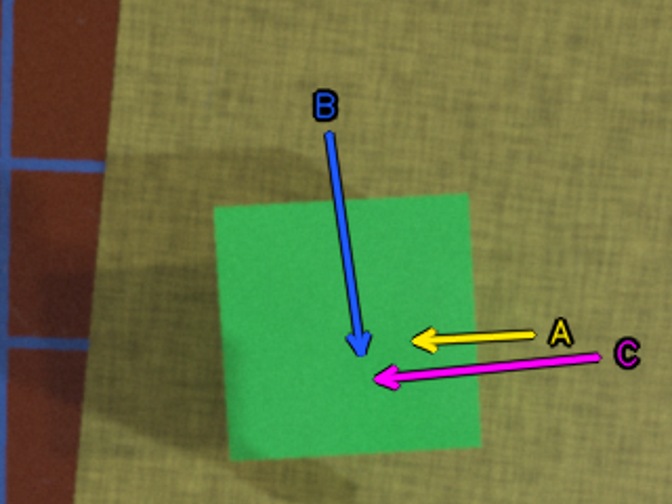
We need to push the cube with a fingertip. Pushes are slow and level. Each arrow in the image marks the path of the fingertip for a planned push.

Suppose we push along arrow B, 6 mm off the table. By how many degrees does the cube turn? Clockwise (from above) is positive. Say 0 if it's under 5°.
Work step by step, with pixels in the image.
The push goes from [329, 134] to [361, 352].
In the image, it goes mostly down.
The center of mass is at [355, 335]. Projected to the push's height, it's at [359, 339].
The push's line passes through the center of mass.
Pushing down, through the center of mass, slides it with almost no turn.
Answer: 0
